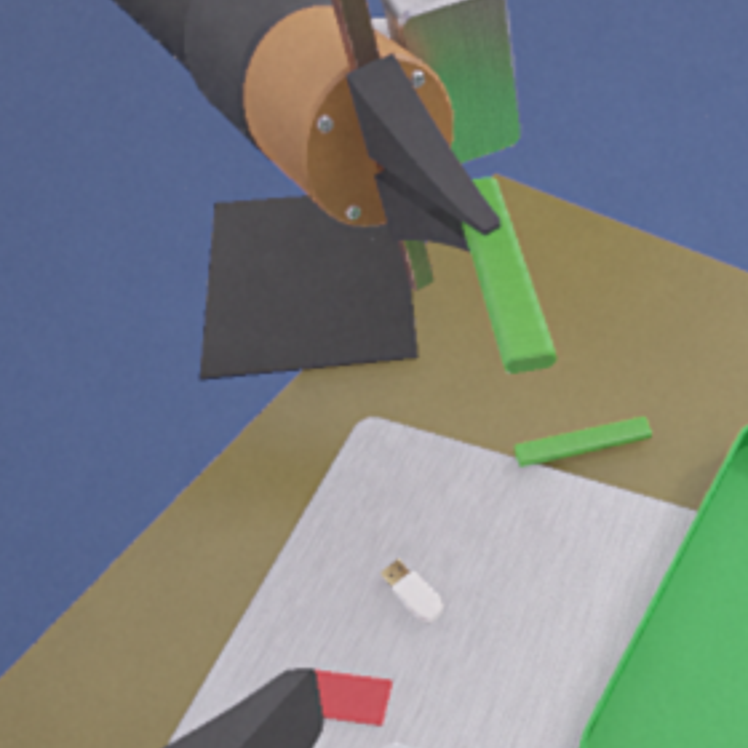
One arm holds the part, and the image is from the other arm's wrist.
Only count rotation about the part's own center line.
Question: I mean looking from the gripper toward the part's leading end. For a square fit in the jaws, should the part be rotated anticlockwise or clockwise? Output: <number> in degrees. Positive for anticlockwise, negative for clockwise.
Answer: -5
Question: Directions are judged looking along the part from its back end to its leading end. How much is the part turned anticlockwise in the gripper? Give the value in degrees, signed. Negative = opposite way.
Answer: 5
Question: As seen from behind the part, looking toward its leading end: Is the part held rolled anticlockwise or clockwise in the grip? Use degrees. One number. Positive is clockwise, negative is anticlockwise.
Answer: -5
